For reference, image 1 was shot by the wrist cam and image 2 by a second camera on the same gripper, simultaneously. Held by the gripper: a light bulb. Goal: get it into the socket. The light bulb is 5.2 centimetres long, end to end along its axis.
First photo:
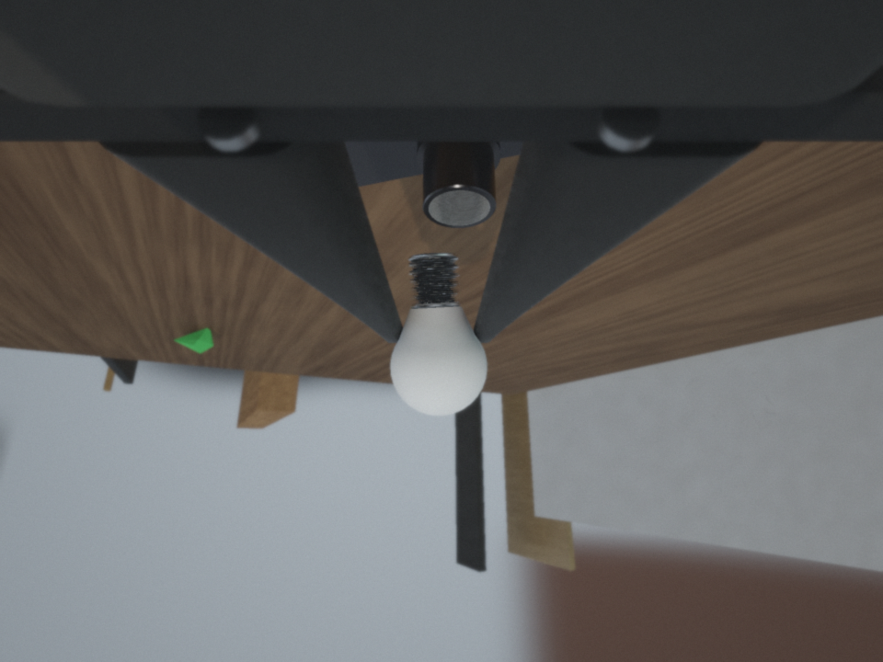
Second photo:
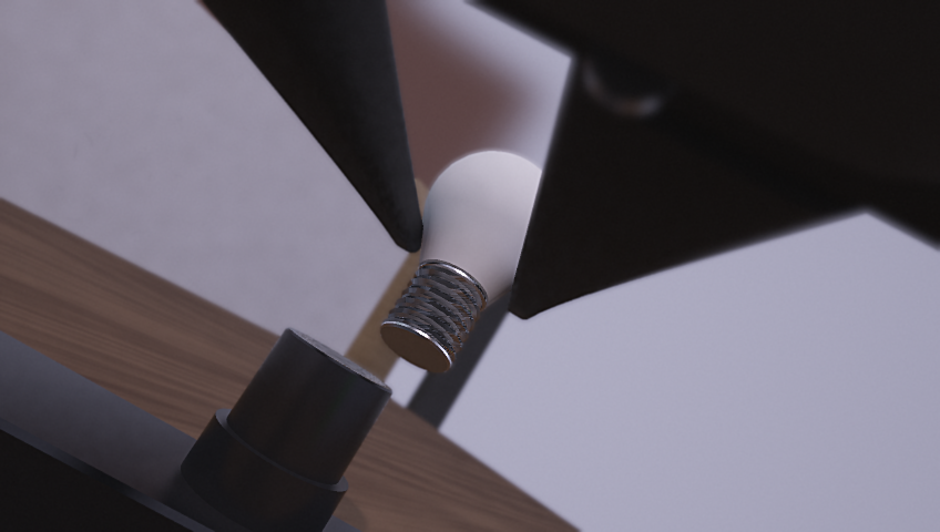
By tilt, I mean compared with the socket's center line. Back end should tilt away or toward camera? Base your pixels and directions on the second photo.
toward
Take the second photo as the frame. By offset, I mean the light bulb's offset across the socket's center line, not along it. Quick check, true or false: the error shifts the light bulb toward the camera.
False
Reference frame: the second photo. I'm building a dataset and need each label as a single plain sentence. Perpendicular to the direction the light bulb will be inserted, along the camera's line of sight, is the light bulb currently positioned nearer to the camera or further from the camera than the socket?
It is positioned further from the camera.
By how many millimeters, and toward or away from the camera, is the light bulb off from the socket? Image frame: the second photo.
13 mm away from the camera.
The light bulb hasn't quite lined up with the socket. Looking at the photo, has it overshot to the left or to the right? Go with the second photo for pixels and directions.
It has overshot to the right.
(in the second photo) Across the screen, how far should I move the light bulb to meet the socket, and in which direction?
11 mm to the left
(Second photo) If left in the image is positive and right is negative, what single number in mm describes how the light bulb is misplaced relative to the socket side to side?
-11 mm
